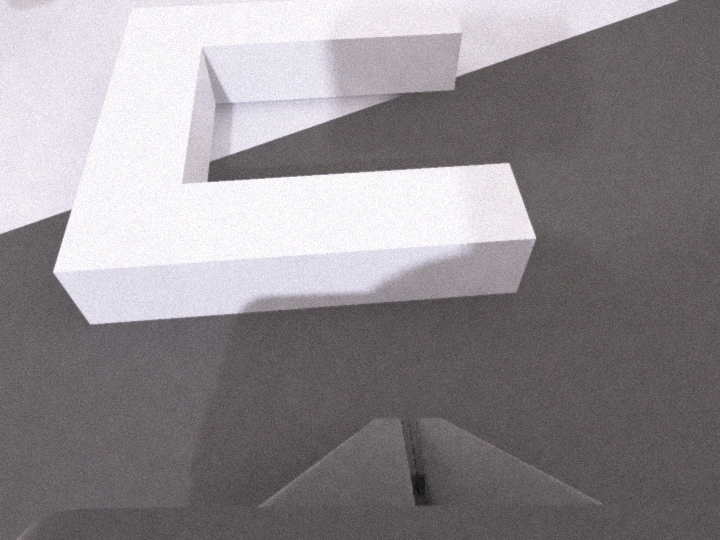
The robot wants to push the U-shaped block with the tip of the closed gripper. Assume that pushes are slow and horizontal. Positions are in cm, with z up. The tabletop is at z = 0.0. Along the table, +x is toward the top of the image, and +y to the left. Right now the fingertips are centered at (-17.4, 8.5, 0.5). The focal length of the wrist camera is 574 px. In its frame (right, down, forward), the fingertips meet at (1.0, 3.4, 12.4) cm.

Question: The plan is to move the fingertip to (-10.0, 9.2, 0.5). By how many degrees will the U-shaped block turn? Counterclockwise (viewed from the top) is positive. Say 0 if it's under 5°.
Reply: 14

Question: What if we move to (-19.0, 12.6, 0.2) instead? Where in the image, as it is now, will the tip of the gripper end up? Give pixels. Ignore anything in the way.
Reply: (214, 506)

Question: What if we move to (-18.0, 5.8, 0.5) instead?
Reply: (541, 451)

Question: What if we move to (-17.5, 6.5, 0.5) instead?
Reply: (504, 426)
